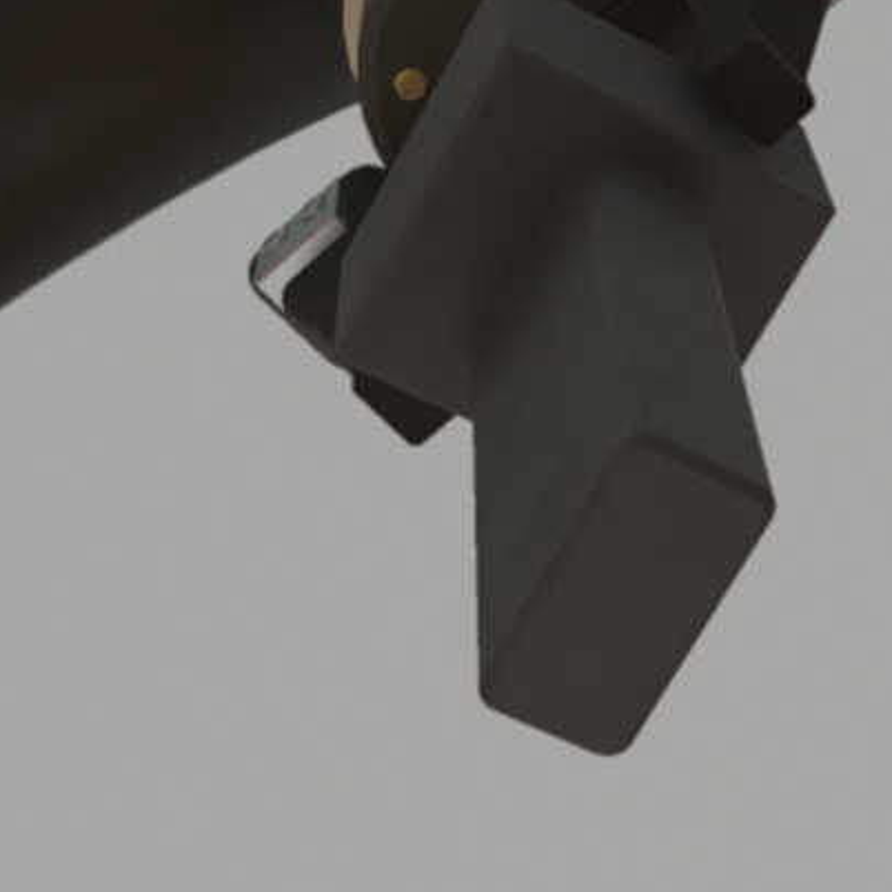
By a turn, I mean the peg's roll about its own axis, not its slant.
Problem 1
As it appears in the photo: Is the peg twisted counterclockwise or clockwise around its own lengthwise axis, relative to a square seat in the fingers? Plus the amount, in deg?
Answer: counterclockwise, 19°
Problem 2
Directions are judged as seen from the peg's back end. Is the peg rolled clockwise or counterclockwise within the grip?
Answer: clockwise
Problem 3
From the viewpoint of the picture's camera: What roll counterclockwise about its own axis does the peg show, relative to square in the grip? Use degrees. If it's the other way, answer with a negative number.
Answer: 19
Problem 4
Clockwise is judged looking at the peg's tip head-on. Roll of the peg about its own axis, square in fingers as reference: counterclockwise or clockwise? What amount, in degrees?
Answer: counterclockwise, 19°
